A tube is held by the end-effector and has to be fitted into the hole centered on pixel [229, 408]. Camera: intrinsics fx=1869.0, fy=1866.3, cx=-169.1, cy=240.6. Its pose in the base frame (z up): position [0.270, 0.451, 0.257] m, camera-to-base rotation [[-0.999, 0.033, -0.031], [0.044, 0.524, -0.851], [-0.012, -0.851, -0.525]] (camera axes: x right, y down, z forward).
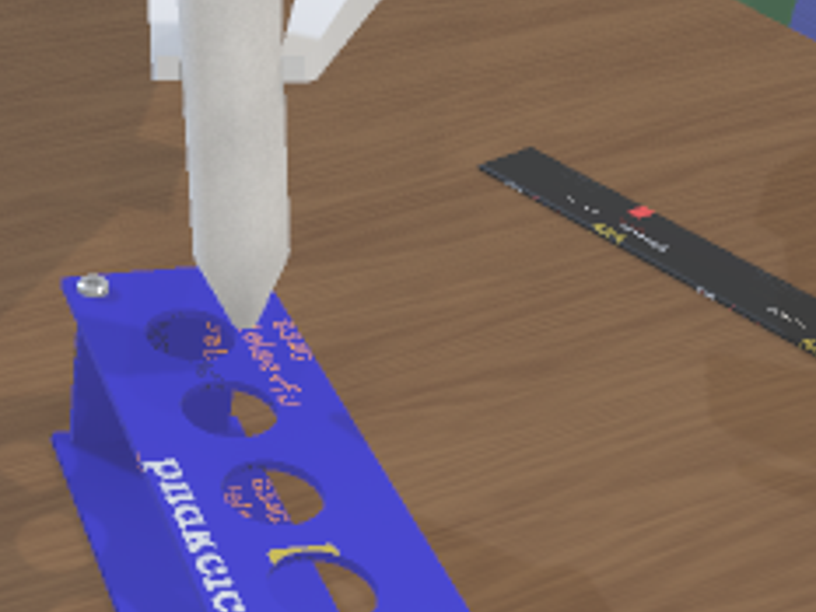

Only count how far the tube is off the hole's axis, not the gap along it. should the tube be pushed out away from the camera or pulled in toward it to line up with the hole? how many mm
pulled in toward the camera, 11.5 mm

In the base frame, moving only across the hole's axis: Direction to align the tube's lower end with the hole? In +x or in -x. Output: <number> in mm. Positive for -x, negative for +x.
-4.2

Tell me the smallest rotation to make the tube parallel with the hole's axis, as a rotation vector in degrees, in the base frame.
[-2, -8, 0]

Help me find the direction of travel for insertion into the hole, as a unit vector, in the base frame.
[0.00, 0.00, -1.00]

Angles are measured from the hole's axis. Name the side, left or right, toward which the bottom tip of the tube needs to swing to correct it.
left

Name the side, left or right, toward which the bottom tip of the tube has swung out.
right

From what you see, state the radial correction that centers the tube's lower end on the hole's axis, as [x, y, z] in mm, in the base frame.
[4.2, 10.8, 0.0]
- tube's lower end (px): (244, 323)
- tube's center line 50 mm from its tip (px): (233, 87)
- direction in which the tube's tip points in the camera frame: [0.15, 0.86, 0.49]
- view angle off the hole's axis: 54 degrees

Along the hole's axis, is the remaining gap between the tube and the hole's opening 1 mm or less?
no
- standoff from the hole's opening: 12.1 mm
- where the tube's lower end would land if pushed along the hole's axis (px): (238, 374)
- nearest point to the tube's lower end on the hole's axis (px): (235, 356)
